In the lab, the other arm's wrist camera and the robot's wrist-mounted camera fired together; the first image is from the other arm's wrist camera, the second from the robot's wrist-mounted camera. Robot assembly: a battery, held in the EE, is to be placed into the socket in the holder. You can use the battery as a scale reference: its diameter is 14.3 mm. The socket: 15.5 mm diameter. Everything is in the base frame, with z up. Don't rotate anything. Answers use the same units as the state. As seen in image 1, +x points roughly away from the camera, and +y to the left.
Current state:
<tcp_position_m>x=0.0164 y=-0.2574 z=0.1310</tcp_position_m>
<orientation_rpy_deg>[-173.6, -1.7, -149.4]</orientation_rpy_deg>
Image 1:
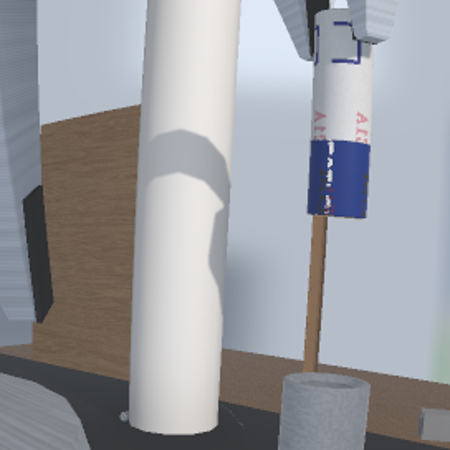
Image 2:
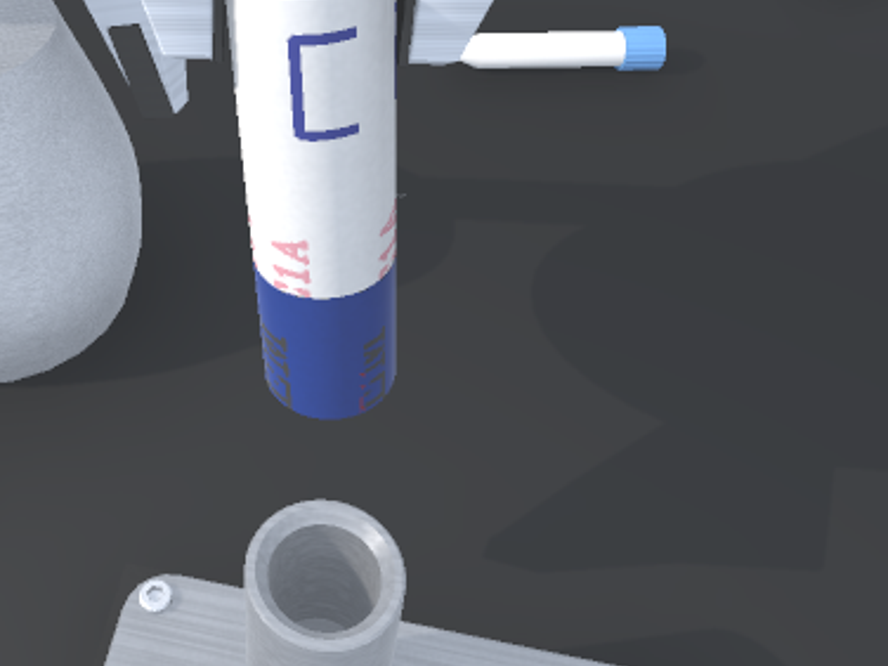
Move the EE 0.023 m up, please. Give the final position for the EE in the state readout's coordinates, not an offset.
x=0.0164 y=-0.2574 z=0.1540
